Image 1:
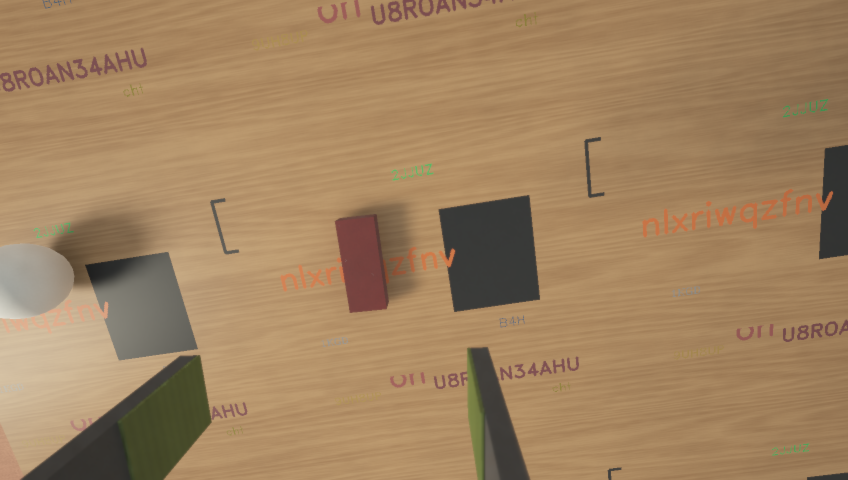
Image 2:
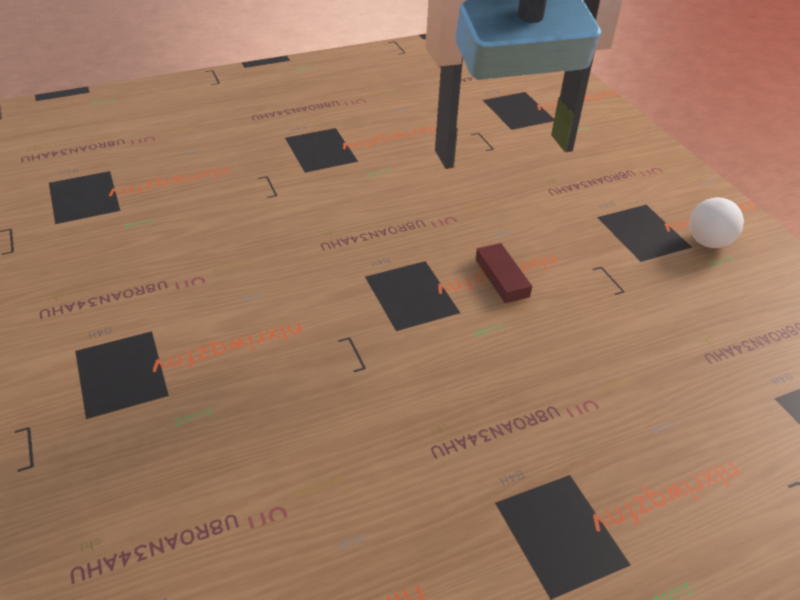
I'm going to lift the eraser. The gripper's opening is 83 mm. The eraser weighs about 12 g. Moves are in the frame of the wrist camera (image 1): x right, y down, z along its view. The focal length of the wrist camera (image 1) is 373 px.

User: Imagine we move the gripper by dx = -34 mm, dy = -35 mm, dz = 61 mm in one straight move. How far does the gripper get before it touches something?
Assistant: All the way
